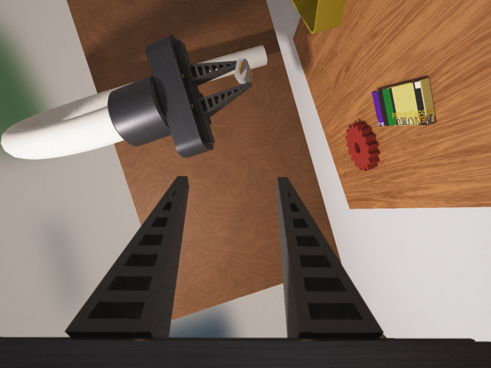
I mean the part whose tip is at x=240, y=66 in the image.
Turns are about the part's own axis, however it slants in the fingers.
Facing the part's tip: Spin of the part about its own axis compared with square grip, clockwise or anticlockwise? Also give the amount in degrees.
29° clockwise
